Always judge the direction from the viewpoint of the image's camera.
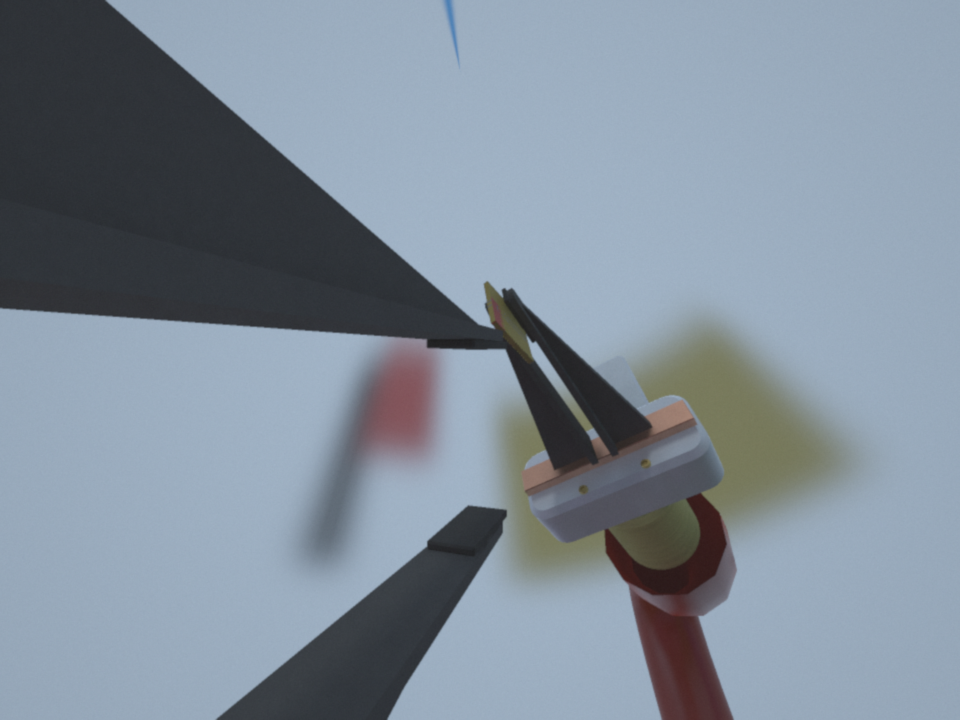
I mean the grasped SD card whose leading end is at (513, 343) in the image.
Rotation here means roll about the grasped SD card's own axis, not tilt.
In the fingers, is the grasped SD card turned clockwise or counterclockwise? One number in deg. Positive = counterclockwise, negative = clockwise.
6.8
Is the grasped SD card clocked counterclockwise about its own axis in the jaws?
yes
